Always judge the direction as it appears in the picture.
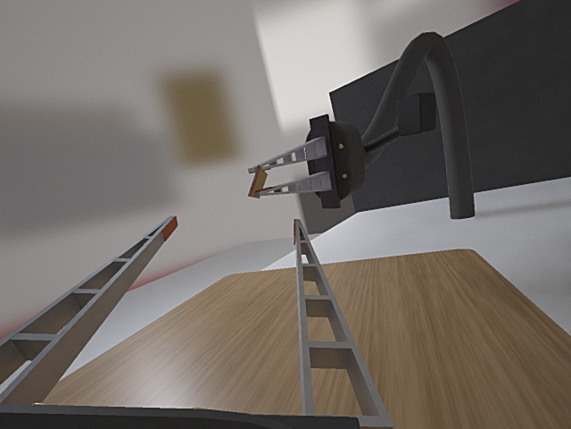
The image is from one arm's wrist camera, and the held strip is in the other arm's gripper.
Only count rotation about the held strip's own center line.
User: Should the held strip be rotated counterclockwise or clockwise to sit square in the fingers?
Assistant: counterclockwise
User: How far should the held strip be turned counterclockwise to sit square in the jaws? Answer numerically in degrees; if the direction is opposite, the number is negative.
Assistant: 29
